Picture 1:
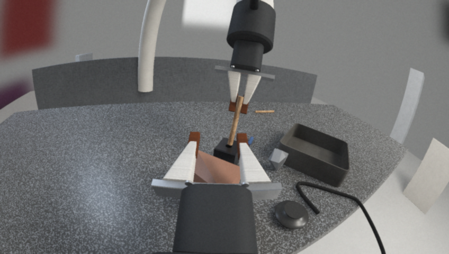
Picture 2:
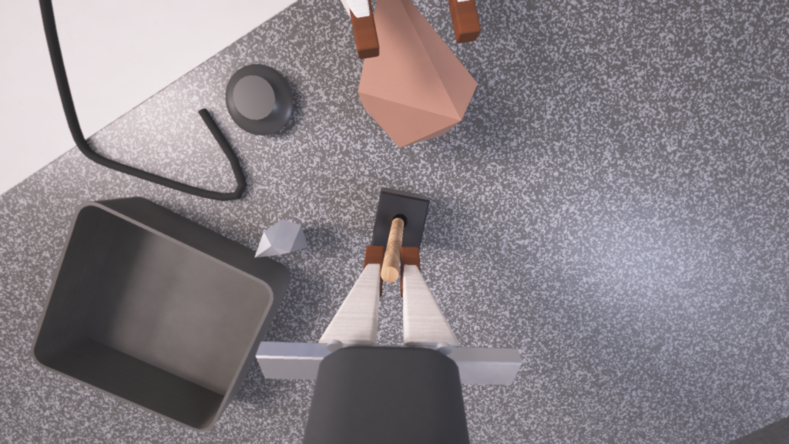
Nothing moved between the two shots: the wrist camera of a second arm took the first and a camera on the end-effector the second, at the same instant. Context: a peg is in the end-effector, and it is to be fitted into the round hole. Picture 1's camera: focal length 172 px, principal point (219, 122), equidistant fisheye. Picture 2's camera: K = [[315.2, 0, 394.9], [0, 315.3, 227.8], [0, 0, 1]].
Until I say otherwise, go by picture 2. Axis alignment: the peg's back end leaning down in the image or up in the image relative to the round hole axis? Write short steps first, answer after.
Tip at (397, 223)
50 mm back along its center line: (392, 254)
If it were straight, that would be at (398, 241)
The difference has a component of 12.7 px down in the image
At about 1.98 px/mm, that's 12.7 / 1.98 = 6.4 mm
Its back end leans asin(6.4 / 50) = 7° that way, so its tip points up in the image
=> down
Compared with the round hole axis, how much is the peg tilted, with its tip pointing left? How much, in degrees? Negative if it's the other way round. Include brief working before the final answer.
Tip at (397, 223)
50 mm back along its center line: (392, 254)
If it were straight, that would be at (398, 241)
The difference has a component of 5.9 px left
At about 2.04 px/mm, that's 5.9 / 2.04 = 2.9 mm
Its back end leans asin(2.9 / 50) = 3° that way, so its tip points right
=> -3
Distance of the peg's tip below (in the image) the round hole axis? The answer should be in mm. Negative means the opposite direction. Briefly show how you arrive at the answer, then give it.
Tip at (397, 223), round hole at (399, 221)
Gap along the axis ≈ 3.2 mm
Pushed straight in, it lands at (397, 222)
Its miss has a component of 1.4 px down in the image
Scale that way ≈ 1.51 px/mm
Offset = 1.4 / 1.51 = 0.9 mm
=> +0.9
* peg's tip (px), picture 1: (229, 144)
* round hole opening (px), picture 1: (228, 146)
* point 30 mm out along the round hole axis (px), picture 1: (231, 128)
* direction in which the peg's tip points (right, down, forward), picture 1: [-0.19, 0.93, 0.30]
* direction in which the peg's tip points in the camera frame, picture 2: [0.06, -0.31, 0.95]
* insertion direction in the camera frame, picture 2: [0.00, -0.19, 0.98]
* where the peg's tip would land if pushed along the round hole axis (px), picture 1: (229, 145)
